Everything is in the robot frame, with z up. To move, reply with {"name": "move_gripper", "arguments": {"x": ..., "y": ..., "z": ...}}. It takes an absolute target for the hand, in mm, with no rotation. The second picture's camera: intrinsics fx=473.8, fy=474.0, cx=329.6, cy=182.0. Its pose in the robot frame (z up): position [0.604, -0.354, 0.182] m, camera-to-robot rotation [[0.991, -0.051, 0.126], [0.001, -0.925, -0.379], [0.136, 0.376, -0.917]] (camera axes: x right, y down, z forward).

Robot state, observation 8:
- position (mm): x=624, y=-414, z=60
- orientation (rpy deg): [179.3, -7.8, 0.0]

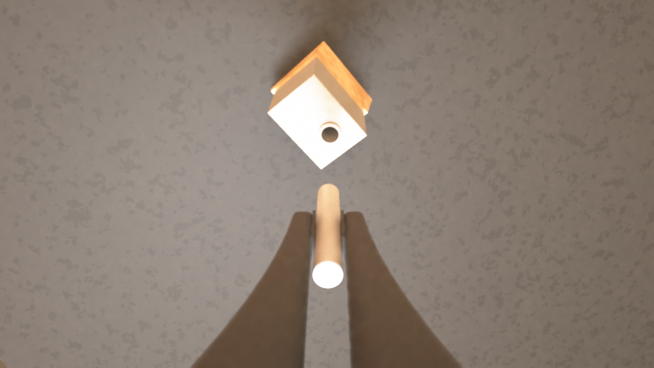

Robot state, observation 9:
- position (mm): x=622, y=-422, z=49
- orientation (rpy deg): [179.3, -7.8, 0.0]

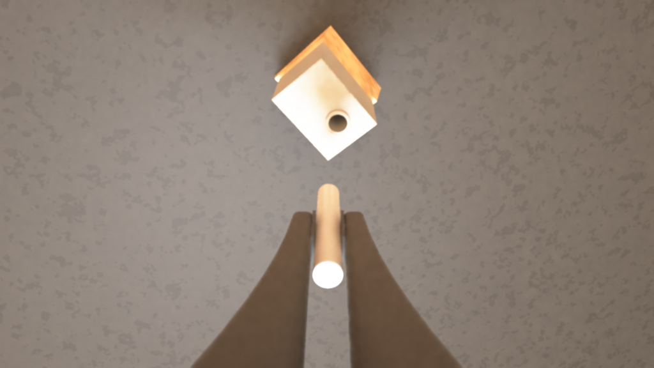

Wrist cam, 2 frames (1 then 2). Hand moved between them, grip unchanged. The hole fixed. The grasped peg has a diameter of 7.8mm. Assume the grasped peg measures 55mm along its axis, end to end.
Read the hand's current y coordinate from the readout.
-422
